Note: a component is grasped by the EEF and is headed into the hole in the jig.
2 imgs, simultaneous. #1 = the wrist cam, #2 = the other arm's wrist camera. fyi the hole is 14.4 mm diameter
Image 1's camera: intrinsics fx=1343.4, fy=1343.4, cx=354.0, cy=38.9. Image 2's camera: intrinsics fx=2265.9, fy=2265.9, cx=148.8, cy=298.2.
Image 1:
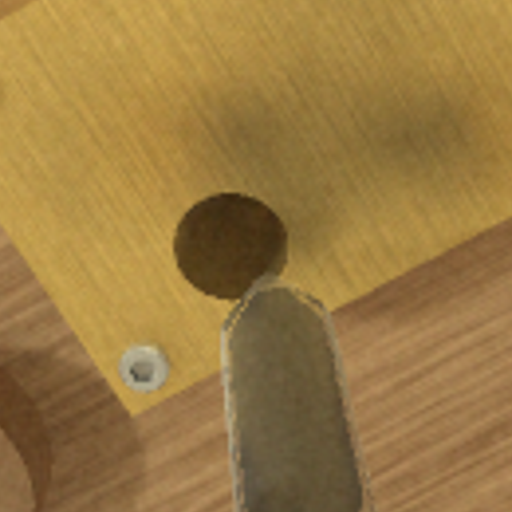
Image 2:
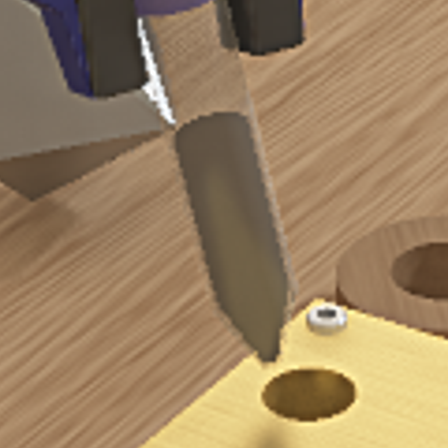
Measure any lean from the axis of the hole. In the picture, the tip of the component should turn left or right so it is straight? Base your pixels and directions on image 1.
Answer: right

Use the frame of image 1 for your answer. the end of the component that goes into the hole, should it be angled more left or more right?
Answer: right

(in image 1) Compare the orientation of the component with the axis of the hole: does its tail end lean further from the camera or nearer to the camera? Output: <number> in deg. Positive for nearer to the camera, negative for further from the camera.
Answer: -4.5

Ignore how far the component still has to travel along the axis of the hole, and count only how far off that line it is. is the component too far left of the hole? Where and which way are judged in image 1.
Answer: no

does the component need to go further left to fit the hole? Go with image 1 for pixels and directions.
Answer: yes

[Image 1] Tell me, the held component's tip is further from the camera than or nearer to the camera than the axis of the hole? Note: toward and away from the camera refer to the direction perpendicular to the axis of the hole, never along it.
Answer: Further

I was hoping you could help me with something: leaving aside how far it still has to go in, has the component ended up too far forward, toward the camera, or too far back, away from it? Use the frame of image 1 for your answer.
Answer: back
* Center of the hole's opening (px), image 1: [231, 247]
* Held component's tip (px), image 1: [269, 285]
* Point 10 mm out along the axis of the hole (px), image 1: [224, 281]
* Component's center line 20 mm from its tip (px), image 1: [284, 381]
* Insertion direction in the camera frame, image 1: [-0.01, -0.25, 0.97]
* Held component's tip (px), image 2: [270, 362]
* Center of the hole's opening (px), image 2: [309, 394]
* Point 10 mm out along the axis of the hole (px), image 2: [306, 338]
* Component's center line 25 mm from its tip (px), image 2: [233, 218]
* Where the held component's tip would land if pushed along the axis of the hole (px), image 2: [272, 395]
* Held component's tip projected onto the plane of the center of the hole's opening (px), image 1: [271, 264]
